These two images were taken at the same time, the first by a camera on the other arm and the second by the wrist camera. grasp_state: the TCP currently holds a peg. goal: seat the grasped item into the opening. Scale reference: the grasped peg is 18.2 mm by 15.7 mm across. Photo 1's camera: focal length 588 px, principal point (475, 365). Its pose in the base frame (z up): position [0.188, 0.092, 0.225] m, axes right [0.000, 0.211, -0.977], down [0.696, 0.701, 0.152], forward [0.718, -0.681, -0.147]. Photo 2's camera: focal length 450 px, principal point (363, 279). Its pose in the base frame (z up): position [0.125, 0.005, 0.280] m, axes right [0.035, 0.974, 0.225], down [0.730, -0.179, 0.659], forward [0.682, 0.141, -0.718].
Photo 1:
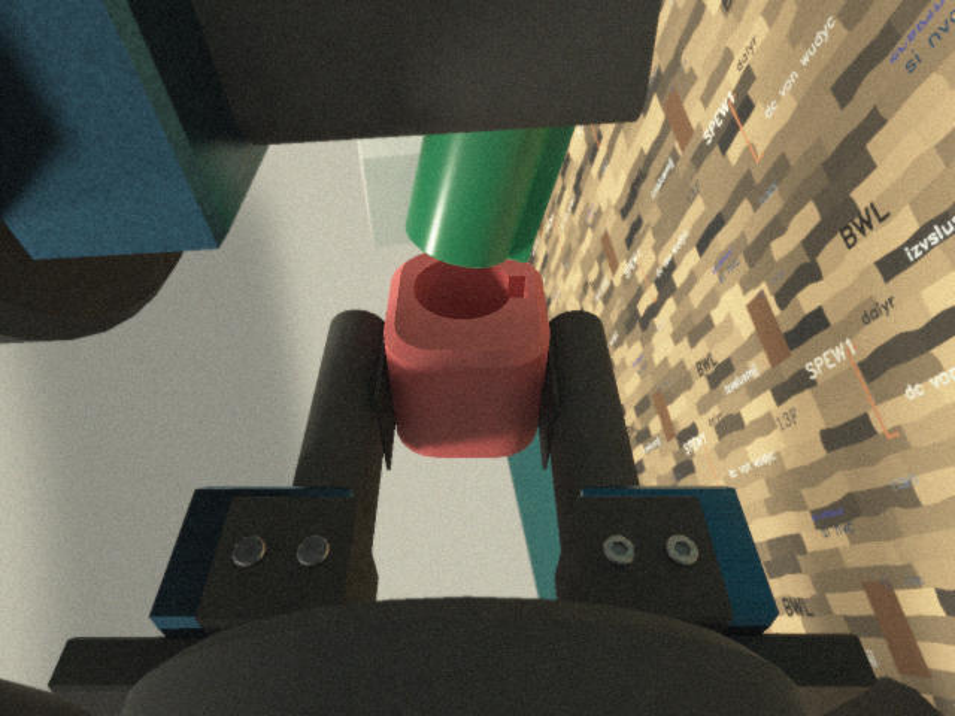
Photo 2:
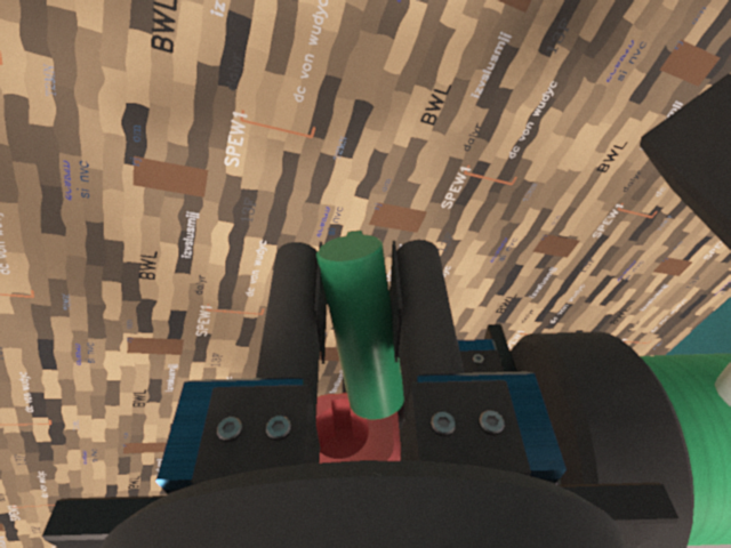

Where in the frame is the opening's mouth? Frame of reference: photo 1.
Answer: (463, 286)
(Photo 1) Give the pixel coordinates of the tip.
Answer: (457, 240)
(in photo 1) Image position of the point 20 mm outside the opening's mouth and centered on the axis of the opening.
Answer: (462, 184)
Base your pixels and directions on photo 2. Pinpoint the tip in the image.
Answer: (376, 399)
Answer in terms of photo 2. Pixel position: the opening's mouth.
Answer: (340, 431)
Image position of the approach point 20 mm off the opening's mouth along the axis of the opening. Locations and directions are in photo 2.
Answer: (334, 394)
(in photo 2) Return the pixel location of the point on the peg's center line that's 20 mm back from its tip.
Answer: (366, 343)
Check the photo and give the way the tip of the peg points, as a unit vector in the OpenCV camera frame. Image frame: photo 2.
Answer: [0.15, 0.87, 0.47]
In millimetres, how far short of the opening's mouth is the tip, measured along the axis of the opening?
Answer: 17.6 mm
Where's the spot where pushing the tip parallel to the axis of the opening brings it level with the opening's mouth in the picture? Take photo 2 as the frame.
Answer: (377, 431)
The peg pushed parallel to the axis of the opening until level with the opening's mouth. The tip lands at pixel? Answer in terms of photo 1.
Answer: (458, 330)
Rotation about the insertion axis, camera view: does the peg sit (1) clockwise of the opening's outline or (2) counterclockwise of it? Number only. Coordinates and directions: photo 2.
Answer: 1
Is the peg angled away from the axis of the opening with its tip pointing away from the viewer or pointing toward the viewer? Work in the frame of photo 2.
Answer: toward
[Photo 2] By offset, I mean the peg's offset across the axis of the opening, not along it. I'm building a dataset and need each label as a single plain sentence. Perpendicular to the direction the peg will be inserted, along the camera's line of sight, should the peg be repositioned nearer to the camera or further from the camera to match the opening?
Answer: It should be repositioned further from the camera.
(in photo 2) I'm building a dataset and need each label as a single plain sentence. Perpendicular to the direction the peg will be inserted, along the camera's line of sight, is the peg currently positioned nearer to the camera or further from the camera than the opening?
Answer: It is positioned nearer to the camera.
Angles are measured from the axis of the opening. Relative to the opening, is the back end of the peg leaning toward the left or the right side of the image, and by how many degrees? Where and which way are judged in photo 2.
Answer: Toward the left side, 5 degrees
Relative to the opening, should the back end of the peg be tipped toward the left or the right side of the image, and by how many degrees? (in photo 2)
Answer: Toward the right side, 5 degrees
